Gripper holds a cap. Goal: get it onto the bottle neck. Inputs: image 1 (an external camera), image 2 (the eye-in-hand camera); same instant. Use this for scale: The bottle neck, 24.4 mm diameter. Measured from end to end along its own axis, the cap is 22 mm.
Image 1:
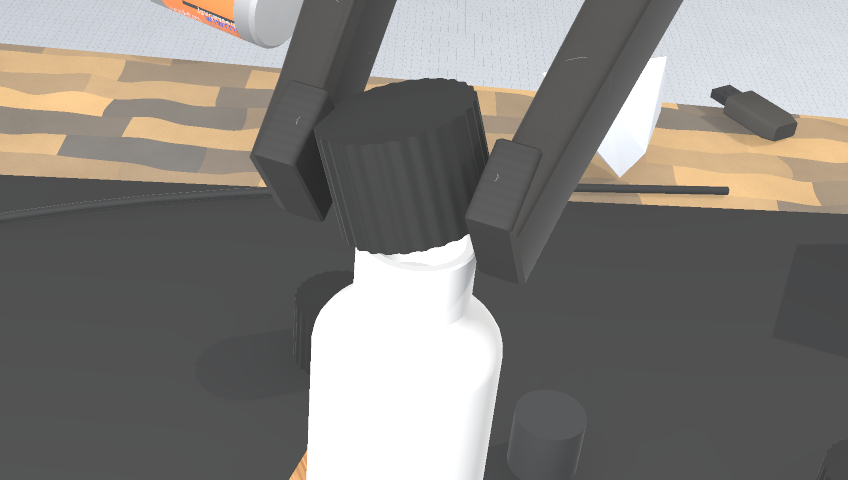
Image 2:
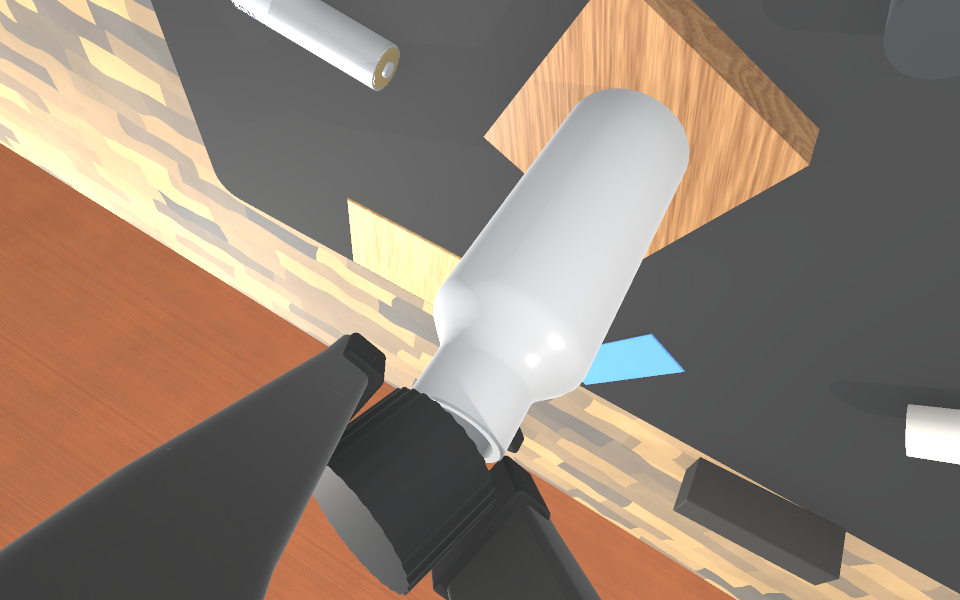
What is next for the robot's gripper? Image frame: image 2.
Tilt the cap's rear end 17° right and 7° away from the camera, pivoting on its leading end. Then guide it straight on.
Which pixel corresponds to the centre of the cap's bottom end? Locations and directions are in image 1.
x=419, y=215
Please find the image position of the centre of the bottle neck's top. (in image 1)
x=417, y=236
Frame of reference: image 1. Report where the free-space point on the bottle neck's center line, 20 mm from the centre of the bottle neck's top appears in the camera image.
x=426, y=149
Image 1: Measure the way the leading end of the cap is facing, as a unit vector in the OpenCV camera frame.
[0.20, 0.87, 0.45]
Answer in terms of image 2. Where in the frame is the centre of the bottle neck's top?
x=451, y=430
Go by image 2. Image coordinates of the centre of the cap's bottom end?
x=439, y=450
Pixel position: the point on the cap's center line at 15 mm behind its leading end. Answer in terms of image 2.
x=383, y=498
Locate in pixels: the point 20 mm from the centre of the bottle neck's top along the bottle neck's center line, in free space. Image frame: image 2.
x=399, y=515
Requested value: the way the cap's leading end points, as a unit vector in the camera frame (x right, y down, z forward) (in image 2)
[0.68, -0.46, 0.57]
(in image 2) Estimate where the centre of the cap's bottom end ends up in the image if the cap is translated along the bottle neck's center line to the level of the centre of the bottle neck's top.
x=451, y=430
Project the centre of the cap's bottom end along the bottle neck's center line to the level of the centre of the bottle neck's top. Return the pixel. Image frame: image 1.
x=417, y=236
